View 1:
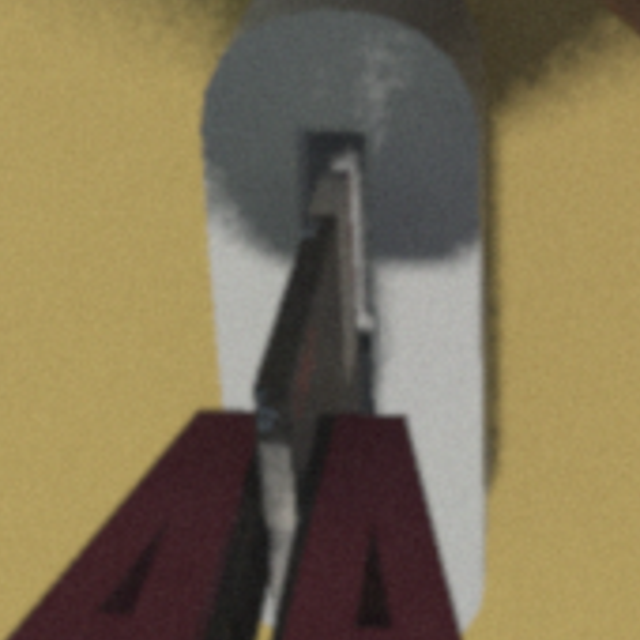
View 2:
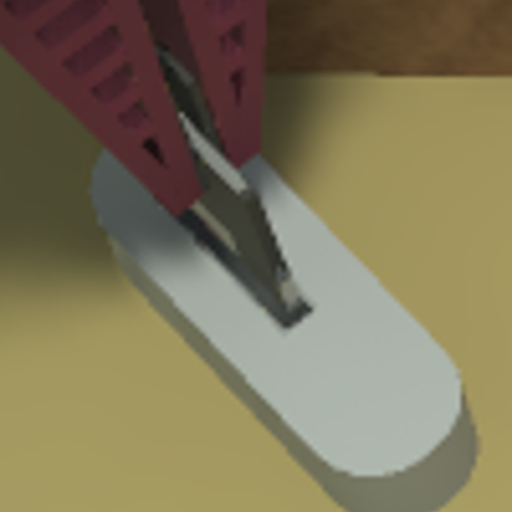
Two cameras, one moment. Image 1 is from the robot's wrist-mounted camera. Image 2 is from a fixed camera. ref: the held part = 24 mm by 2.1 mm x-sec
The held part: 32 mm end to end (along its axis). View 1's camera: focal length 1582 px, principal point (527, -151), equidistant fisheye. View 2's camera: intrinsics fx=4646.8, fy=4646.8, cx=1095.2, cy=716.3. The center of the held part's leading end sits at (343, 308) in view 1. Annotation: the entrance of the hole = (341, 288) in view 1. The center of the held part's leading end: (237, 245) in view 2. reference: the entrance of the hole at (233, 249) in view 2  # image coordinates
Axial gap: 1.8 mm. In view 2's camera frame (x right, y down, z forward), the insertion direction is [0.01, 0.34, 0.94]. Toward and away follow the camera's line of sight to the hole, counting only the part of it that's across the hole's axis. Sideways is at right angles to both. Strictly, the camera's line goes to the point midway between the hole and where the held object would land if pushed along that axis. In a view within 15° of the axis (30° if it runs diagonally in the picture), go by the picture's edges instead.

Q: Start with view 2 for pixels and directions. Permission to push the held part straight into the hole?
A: Yes. It's lined up and straight, so push it straight in.

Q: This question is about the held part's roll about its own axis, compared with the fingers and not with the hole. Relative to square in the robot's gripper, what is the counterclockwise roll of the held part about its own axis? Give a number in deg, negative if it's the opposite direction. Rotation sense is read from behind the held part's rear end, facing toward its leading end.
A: 0
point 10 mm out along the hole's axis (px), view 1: (326, 351)
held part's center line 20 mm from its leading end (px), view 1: (309, 448)
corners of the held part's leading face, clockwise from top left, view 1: (323, 167), (350, 168), (363, 436), (337, 435)
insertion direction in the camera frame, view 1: [0.00, -0.21, 0.98]
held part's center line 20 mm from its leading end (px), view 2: (207, 176)
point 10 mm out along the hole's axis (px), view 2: (219, 215)
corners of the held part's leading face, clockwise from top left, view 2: (172, 188), (185, 179), (302, 302), (289, 313)
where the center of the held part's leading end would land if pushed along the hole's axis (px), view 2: (239, 251)
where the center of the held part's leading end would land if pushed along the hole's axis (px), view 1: (346, 297)
